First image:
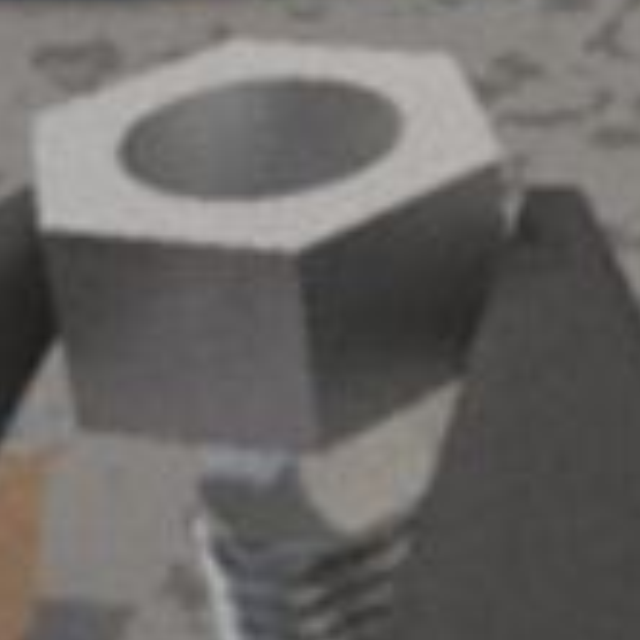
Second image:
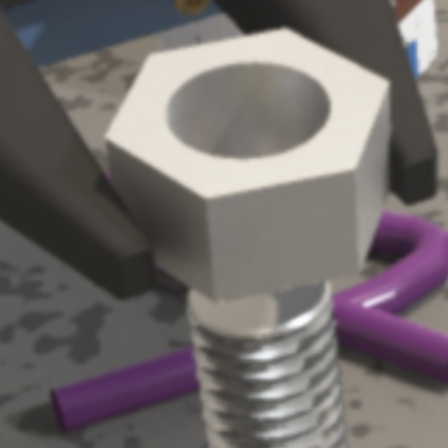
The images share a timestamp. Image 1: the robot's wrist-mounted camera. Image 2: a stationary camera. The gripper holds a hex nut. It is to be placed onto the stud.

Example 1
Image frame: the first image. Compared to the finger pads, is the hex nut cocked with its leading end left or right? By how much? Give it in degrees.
0 degrees
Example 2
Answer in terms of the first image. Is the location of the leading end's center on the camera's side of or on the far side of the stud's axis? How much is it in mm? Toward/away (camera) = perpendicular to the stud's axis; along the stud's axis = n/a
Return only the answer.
far side, 1.2 mm
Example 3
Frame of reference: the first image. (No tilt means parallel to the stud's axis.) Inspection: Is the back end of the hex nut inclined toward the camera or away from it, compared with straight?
The back end is inclined 8° away from the camera.
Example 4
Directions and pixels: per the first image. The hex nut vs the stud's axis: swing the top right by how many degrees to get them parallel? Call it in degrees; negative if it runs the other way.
-3
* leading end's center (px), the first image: x=288, y=331
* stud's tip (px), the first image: x=313, y=463
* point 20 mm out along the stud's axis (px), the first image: x=265, y=212
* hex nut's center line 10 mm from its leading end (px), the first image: x=269, y=189
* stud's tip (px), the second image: x=258, y=291
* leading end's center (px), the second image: x=255, y=214
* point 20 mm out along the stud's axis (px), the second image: x=237, y=127
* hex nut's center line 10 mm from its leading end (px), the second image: x=249, y=137
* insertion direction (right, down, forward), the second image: [0.14, 0.89, 0.44]
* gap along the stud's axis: 10.0 mm
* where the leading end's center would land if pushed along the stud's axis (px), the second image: x=265, y=295
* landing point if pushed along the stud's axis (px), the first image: x=311, y=451
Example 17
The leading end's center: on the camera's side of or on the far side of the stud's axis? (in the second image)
camera's side
